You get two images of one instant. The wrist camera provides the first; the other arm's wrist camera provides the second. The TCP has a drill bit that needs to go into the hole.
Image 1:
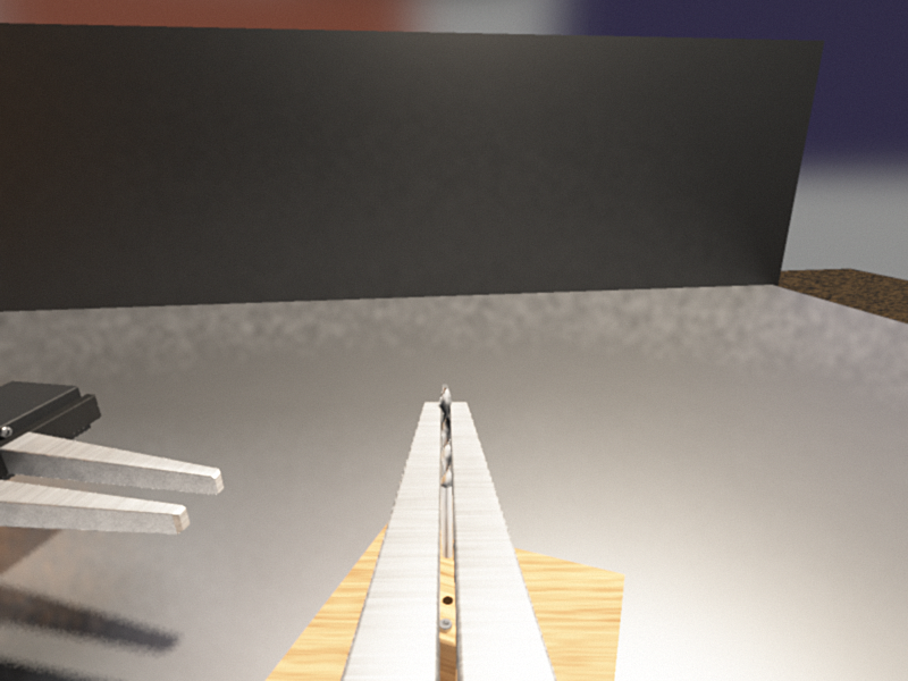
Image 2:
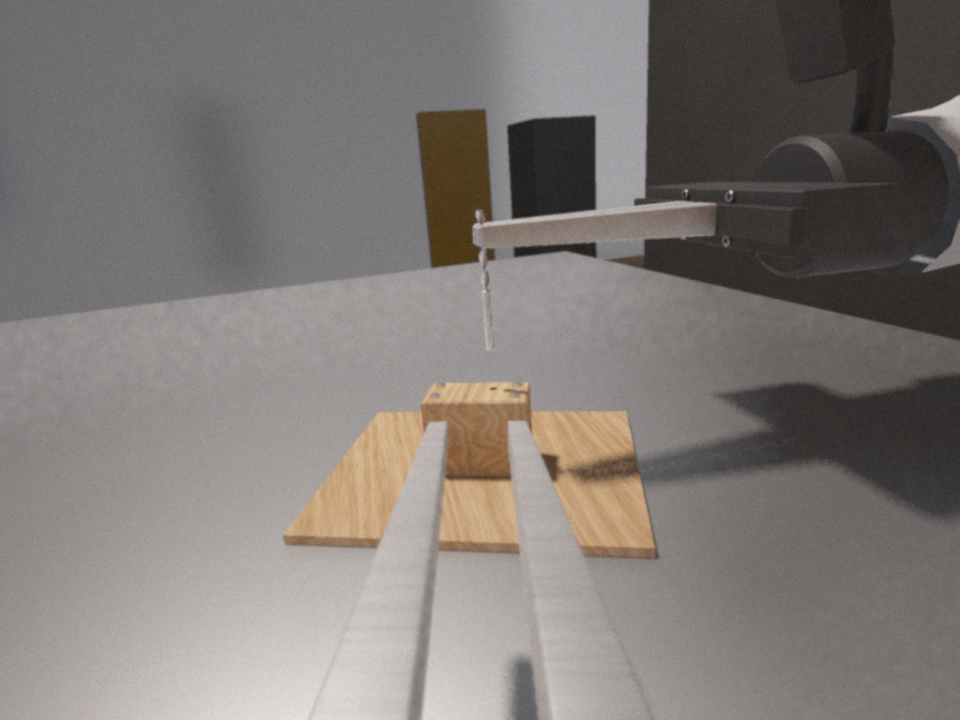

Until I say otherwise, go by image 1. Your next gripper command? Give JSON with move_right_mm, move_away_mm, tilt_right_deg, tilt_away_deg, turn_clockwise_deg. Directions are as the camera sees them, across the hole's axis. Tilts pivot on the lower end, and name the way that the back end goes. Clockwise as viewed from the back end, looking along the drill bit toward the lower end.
{"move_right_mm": 0.0, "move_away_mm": -0.2, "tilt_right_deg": 0, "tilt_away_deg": 0, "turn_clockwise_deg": 0}
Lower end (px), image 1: [447, 555]
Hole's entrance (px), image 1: [447, 600]
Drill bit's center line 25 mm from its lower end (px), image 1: [446, 490]
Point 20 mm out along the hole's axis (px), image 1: [447, 552]
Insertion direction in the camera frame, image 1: [0.01, 0.95, 0.31]
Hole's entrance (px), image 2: [493, 388]
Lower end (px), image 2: [490, 350]
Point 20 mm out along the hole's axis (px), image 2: [490, 347]
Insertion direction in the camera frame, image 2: [0.07, 0.95, 0.32]
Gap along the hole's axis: 18.6 mm
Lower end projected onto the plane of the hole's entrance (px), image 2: [493, 388]
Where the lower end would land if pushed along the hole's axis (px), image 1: [447, 600]
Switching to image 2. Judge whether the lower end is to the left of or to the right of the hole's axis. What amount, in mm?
0.2 mm left
